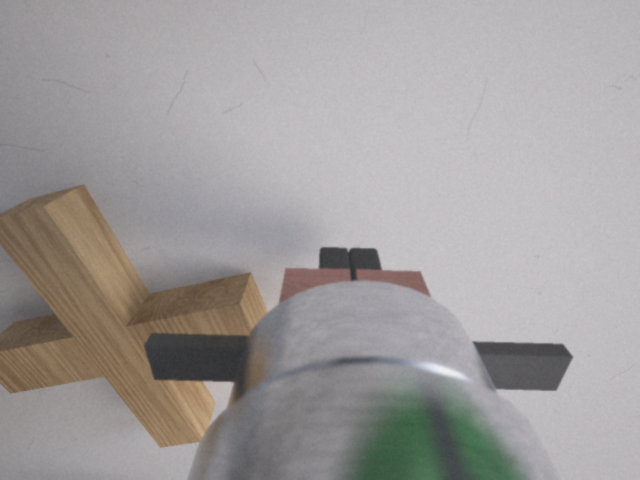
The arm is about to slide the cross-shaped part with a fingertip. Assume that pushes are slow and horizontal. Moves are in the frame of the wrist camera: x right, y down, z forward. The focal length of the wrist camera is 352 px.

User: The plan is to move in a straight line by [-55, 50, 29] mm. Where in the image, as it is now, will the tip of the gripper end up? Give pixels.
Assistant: [232, 367]

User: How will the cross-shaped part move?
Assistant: It slides, and turns clockwise by about 20° (seen from above).
